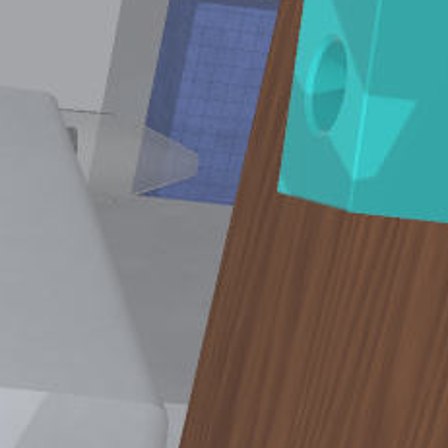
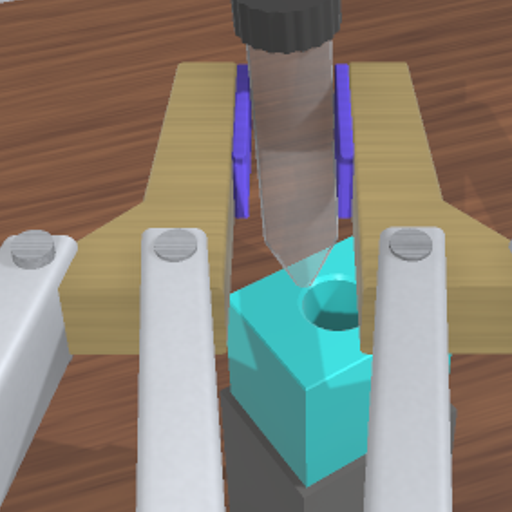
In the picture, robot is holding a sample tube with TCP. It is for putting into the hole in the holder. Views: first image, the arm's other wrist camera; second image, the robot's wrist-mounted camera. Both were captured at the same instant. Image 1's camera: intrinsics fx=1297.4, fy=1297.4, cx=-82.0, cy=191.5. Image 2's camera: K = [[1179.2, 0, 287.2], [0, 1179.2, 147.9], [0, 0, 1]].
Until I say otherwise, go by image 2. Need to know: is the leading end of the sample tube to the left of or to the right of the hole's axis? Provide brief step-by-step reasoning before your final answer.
Leading end at [304, 281], hole at [337, 301]
Gap along the axis ≈ 17.8 mm
Pushed straight in, it lands at [305, 360]
Its miss has a component of 31.8 px to the left
Scale that way ≈ 6.09 px/mm
Offset = 31.8 / 6.09 = 5.2 mm
Answer: Left

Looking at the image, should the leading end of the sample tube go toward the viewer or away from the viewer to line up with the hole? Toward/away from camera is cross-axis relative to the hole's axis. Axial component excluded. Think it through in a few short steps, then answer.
Image 2: leading end at [304, 281], hole at [337, 301]
Image 1: leading end at [195, 164], hole at [325, 85]
Let g be the gap along the axis, d the offset away from image 2's camera, and s the offset to the right in image 2
s ≈ -5.2 mm
In image 2 it looks 3.0 mm out along the axis: 0.69 g + 0.72 d + 0.01 s = 3.0
In image 1 it looks 13.6 mm out along the axis: 0.93 g + 0.31 d - 0.2 s = 13.6
Solving: g = 17.8 mm, d = -12.8 mm
Answer: Away

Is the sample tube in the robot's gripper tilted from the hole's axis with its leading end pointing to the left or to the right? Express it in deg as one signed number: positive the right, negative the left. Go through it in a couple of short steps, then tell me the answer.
Leading end at [304, 281]
30 mm back along its center line: [294, 123]
If it were straight, that would be at [302, 123]
The difference has a component of 8.2 px to the left
At about 7.42 px/mm, that's 8.2 / 7.42 = 1.1 mm
Its tail end leans asin(1.1 / 30) = 2° that way, so its leading end points to the right
Answer: 2
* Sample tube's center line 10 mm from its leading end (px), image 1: [114, 157]
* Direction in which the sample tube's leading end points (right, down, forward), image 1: [0.99, 0.08, 0.06]
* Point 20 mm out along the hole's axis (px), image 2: [338, 213]
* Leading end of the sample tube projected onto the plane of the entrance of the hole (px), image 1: [335, 180]

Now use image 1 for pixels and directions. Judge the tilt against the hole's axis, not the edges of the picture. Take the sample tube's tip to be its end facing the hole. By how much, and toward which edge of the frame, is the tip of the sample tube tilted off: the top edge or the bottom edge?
2° toward the top edge

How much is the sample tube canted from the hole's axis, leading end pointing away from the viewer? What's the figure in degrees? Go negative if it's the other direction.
-1
